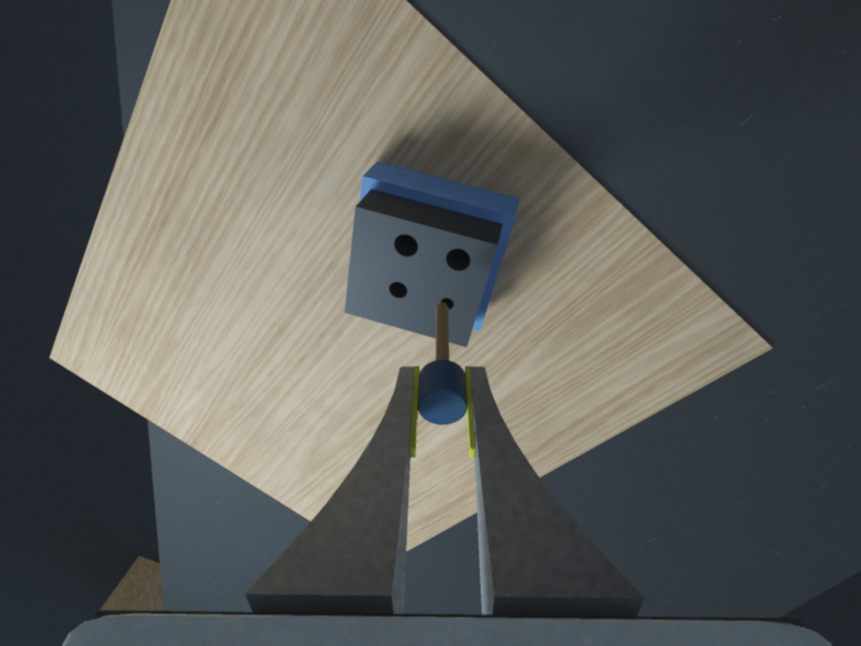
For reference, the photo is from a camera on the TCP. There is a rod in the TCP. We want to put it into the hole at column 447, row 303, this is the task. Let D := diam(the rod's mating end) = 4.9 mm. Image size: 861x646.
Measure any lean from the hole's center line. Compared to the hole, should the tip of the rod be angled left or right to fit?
Right.
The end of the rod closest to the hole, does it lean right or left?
It leans left.
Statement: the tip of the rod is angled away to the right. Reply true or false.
false
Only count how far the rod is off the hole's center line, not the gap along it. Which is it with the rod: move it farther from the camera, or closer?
Move it farther from the camera, 10.1 mm.
